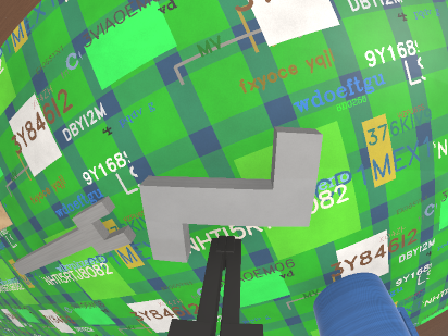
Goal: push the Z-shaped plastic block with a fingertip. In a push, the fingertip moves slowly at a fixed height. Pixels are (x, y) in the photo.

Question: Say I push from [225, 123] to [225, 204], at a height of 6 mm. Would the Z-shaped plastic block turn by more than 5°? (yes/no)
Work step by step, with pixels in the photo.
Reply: In the photo, it goes mostly down.
The center of mass is at [226, 201].
The push's line passes through the center of mass.
Pushing down, through the center of mass, slides it with almost no turn.
Answer: no
